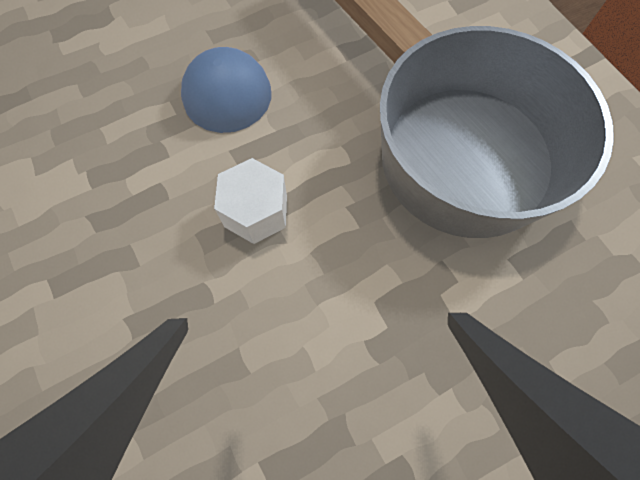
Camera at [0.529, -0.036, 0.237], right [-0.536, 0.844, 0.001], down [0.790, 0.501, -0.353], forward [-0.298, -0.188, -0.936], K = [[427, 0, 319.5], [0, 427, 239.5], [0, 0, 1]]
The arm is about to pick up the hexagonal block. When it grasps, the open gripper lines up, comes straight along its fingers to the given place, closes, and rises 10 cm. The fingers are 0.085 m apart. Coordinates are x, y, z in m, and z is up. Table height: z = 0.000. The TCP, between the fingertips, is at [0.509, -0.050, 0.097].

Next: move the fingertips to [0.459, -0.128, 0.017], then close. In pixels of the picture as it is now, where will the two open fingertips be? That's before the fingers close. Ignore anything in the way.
[174, 199] and [323, 196]

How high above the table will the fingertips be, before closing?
0.017 m

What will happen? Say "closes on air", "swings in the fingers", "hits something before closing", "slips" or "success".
success

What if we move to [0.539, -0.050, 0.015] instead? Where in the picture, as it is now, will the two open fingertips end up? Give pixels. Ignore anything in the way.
[198, 405] and [372, 401]

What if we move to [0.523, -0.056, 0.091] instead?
[151, 353] and [406, 347]

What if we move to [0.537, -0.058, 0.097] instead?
[109, 385] and [382, 379]

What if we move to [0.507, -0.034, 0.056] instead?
[249, 358] and [456, 353]

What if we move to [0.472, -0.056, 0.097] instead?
[239, 227] and [478, 222]

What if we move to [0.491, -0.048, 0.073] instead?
[239, 296] and [455, 292]

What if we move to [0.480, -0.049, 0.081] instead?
[250, 266] and [472, 262]

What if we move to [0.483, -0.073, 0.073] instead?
[199, 247] and [408, 243]
